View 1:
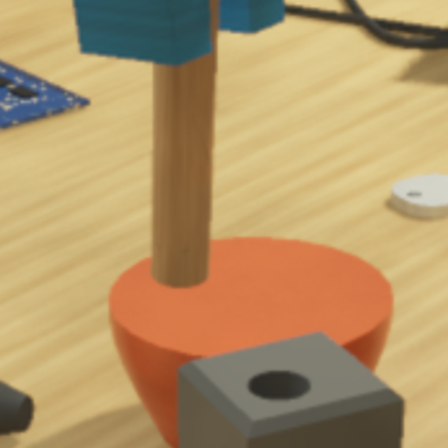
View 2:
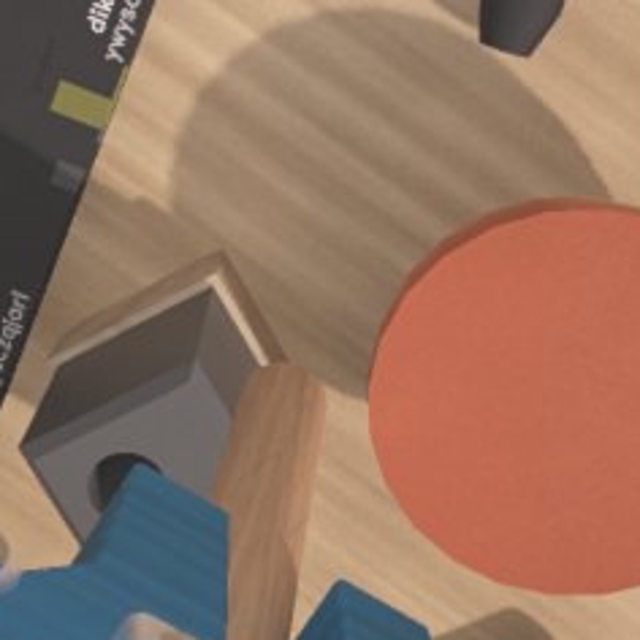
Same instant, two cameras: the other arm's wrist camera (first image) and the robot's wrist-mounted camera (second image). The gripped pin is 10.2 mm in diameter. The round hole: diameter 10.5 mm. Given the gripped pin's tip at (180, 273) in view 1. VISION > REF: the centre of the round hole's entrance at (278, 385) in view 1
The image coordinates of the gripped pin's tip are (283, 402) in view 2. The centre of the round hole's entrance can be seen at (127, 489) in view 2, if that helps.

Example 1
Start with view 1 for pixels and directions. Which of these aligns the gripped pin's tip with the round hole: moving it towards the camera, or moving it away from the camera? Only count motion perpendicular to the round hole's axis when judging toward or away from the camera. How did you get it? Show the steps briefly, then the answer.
View 1: tip at (180, 273), round hole at (278, 385)
View 2: tip at (283, 402), round hole at (127, 489)
Let g be the gap along the axis, d the offset away from view 1's camera, and s the offset to the right in view 1
s ≈ -16.5 mm
In view 1 it looks 19.2 mm out along the axis: 0.88 g + 0.47 d + 0.02 s = 19.2
In view 2 it looks 14.7 mm across the axis (right is positive): 0.94 d + 0.33 s = 14.7
Solving: g = 10.7 mm, d = 21.4 mm
Answer: Towards

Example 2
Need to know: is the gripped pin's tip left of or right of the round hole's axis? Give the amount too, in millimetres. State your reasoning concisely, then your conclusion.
Tip at (180, 273), round hole at (278, 385)
Gap along the axis ≈ 10.5 mm
Pushed straight in, it lands at (181, 328)
Its miss has a component of 97.5 px left
Scale that way ≈ 5.91 px/mm
Offset = 97.5 / 5.91 = 16.5 mm
Answer: Left, 16.5 mm

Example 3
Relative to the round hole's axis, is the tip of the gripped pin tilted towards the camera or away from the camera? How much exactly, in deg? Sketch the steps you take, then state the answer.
Tip at (180, 273)
30 mm back along its center line: (184, 111)
If it were straight, that would be at (177, 105)
The difference has a component of 5.4 px towards the camera
At about 2.12 px/mm, that's 5.4 / 2.12 = 2.5 mm
Its rear end leans asin(2.5 / 30) = 5° that way, so its tip points away from the camera
Answer: Away, 5°

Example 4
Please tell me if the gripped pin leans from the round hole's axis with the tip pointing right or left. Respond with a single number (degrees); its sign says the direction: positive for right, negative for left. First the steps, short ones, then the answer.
Tip at (180, 273)
30 mm back along its center line: (184, 111)
If it were straight, that would be at (177, 105)
The difference has a component of 7.1 px right
At about 6.17 px/mm, that's 7.1 / 6.17 = 1.2 mm
Its rear end leans asin(1.2 / 30) = 2° that way, so its tip points left
Answer: -2

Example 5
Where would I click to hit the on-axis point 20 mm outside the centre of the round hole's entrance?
(280, 274)

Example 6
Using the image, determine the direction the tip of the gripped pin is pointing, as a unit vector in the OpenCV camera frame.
[0.02, 0.79, 0.61]

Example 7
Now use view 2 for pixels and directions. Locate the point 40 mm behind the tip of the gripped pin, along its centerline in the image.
(233, 617)

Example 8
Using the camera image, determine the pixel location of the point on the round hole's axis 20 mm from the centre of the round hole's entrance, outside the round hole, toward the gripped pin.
(101, 577)

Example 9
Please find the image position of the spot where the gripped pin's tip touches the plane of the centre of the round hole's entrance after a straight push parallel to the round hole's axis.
(286, 365)
